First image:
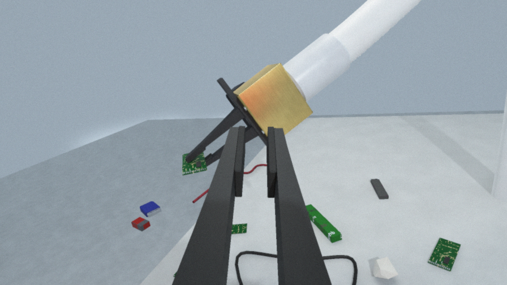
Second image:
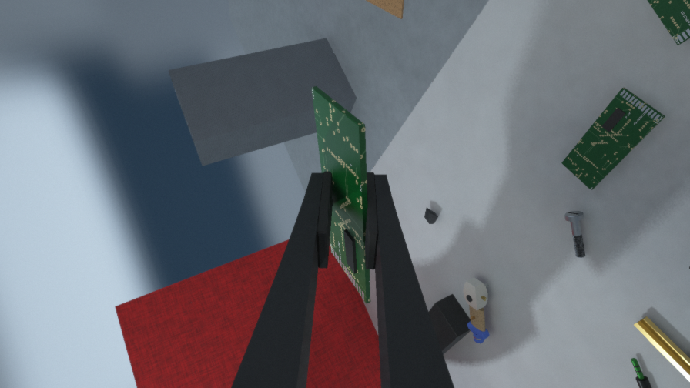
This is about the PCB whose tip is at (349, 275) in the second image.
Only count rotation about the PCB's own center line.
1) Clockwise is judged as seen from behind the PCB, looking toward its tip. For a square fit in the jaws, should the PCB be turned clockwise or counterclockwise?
clockwise
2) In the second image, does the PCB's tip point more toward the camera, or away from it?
away
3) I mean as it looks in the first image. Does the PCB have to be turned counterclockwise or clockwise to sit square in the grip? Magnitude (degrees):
counterclockwise, 28°
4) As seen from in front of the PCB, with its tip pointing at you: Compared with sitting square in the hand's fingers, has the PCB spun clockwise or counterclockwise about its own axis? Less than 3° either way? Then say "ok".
clockwise
